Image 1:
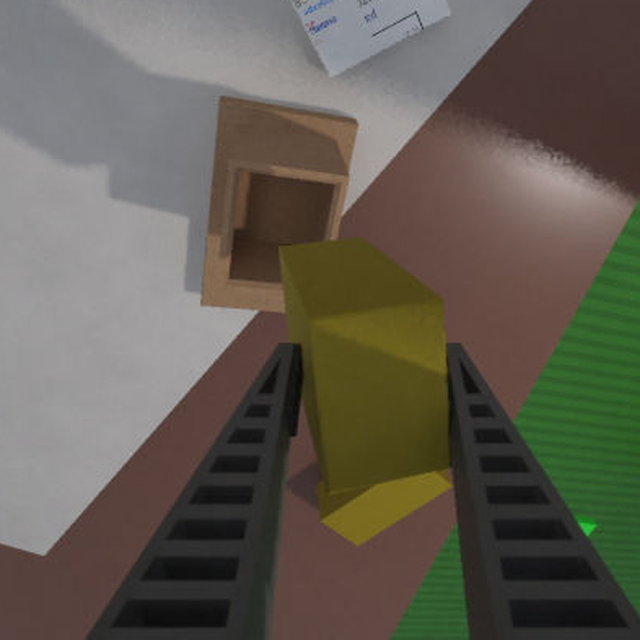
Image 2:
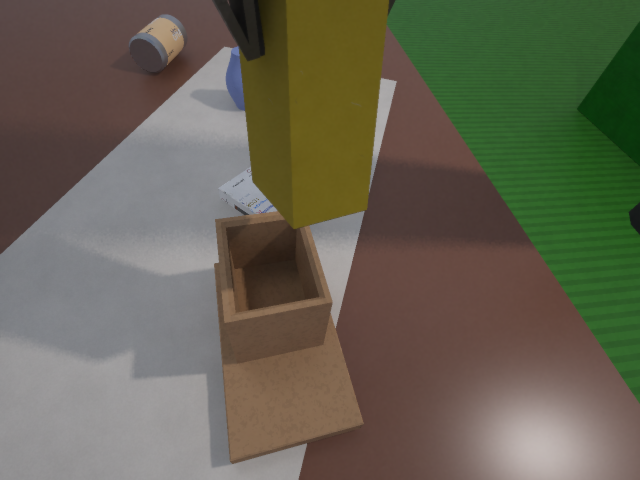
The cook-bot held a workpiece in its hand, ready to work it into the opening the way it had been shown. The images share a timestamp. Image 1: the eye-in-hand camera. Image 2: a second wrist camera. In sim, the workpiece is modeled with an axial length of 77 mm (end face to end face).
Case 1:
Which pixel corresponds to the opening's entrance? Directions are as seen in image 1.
(280, 235)

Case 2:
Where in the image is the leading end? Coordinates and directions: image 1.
(325, 297)

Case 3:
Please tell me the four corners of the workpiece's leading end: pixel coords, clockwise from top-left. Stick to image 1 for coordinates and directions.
(280, 247), (359, 238), (368, 344), (292, 356)

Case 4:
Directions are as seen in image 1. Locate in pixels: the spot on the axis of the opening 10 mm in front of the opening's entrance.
(281, 247)

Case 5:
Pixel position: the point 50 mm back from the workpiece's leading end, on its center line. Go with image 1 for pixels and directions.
(357, 351)

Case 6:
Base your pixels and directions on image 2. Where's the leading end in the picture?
(305, 196)

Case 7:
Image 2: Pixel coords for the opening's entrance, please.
(269, 257)

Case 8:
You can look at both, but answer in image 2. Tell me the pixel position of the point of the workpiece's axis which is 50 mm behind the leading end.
(304, 40)

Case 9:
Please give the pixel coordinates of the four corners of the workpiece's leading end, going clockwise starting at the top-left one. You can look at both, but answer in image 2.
(254, 183), (314, 171), (364, 210), (294, 229)

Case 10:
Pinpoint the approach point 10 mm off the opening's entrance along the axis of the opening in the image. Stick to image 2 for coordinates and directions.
(268, 244)

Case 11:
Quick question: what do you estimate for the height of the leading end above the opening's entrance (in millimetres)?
38.3 mm

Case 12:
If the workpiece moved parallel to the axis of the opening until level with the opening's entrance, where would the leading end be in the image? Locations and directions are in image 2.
(302, 256)

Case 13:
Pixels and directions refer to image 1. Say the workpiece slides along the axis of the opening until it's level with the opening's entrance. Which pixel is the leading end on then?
(316, 244)

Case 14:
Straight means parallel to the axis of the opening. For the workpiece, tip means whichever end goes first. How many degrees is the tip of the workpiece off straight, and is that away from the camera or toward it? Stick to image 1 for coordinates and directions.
17°, away from the camera

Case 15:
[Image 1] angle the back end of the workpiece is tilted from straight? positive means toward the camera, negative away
+17°

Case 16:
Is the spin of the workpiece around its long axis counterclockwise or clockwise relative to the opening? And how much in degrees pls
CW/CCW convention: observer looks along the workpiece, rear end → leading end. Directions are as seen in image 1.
counterclockwise, 13°

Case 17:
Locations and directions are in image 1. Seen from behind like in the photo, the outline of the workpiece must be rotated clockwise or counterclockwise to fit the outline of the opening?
clockwise

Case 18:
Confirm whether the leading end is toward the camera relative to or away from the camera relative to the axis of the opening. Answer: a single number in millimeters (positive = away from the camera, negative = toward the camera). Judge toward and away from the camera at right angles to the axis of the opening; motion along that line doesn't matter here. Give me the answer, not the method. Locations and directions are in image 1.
6.0

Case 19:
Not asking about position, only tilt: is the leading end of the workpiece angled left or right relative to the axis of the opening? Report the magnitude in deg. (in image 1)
left, 5°

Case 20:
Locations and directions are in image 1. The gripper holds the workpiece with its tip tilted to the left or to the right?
The tip is tilted to the left.

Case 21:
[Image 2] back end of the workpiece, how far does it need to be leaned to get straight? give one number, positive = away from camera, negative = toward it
-17°

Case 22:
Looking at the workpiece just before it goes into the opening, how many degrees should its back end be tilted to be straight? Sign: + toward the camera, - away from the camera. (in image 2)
+17°

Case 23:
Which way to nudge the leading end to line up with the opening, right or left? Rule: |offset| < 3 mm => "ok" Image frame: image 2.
left
